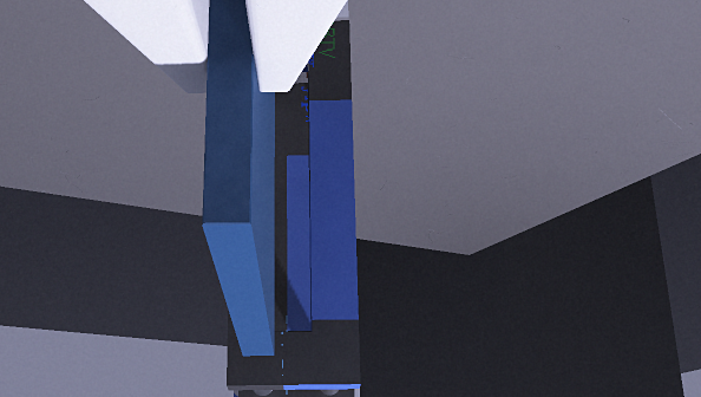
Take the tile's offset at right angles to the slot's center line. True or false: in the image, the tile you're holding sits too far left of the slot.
True

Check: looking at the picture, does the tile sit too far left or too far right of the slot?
Too far left

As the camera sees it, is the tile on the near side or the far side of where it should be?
the near side
